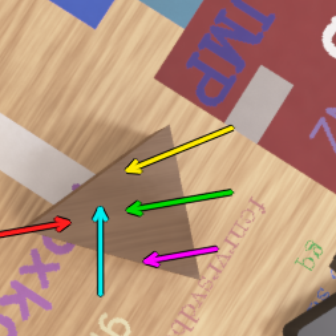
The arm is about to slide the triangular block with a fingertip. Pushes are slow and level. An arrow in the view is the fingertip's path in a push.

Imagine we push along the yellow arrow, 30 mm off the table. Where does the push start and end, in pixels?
From [231, 128] to [128, 170]

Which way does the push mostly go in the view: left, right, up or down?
left

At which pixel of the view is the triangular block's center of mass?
[123, 211]

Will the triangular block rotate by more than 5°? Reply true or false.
true
